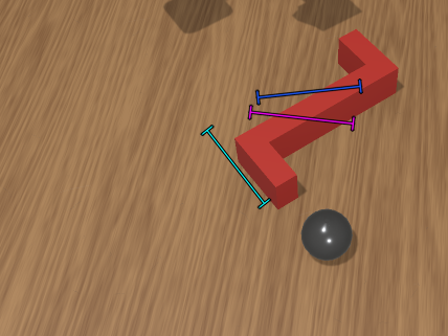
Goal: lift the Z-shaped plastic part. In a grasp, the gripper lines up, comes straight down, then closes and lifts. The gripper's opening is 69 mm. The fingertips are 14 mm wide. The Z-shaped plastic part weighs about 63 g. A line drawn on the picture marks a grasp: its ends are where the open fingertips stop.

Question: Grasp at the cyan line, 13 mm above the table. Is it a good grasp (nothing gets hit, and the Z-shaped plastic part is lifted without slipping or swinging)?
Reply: No
